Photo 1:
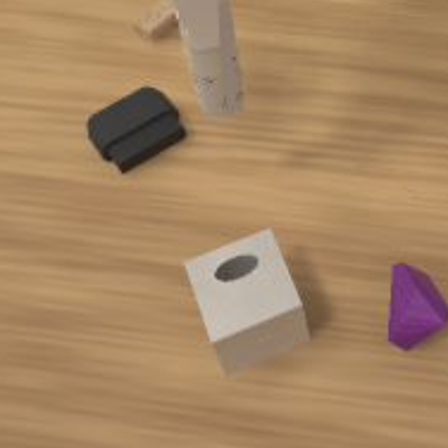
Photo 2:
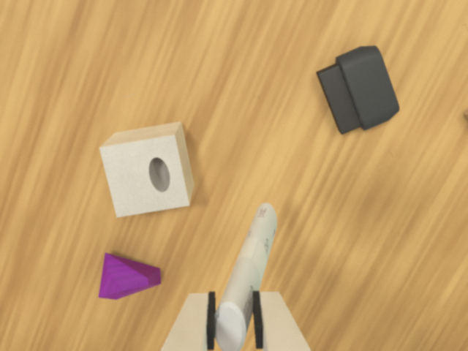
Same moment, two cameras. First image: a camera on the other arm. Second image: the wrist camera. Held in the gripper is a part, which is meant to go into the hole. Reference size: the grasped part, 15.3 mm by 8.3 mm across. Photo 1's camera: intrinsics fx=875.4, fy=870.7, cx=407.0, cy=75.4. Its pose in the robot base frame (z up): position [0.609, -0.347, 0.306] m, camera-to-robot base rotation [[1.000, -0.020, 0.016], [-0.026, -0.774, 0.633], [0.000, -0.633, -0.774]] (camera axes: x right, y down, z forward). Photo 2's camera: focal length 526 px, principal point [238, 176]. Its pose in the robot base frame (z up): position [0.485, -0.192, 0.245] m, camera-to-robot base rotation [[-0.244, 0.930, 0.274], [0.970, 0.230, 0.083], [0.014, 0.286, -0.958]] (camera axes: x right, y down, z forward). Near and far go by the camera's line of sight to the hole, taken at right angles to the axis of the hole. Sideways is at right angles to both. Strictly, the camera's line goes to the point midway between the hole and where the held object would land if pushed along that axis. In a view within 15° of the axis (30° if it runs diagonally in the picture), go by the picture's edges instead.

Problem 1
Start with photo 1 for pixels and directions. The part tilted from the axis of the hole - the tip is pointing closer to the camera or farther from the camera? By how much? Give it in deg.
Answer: Farther, 11°
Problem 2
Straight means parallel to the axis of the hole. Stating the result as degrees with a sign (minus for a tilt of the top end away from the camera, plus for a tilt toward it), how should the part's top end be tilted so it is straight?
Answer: -11°
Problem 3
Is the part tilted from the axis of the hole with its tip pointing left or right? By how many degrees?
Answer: Left, 1°
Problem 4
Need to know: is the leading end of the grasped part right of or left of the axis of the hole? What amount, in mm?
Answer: Right, 11 mm
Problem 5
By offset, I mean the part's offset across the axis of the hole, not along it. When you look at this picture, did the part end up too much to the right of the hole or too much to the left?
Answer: right
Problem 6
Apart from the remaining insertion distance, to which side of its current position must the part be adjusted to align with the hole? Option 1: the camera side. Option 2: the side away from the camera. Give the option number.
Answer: 1
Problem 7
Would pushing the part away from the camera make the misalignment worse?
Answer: Yes
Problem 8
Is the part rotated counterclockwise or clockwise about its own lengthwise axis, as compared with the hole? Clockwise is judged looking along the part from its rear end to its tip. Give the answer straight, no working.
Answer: Clockwise
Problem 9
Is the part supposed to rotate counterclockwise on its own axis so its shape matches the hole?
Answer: Yes
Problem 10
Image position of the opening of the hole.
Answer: [236, 267]
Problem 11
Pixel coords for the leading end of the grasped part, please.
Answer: [224, 106]
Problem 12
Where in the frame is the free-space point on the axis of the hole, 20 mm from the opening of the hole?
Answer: [227, 239]
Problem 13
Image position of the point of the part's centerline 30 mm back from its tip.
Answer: [215, 63]
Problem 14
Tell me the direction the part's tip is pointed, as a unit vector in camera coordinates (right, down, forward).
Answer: [-0.09, 0.48, 0.87]
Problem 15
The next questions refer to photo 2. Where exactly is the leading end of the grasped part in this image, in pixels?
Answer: [266, 221]
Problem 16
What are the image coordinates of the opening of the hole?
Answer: [159, 174]
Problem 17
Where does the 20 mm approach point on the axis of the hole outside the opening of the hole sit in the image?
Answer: [152, 189]
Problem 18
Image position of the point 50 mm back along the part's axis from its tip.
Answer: [242, 292]
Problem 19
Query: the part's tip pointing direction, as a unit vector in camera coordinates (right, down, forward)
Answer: [0.18, -0.32, 0.93]
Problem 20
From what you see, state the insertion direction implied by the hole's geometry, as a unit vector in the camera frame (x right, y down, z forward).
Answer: [-0.01, -0.29, 0.96]
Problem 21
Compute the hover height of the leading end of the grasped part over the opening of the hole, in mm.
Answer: 35 mm
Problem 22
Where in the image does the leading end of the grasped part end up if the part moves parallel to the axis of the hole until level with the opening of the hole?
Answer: [261, 191]
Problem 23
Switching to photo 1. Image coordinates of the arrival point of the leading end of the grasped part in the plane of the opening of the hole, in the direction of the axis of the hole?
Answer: [239, 162]
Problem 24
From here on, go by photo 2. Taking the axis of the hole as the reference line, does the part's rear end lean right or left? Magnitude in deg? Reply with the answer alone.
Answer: Left, 11°
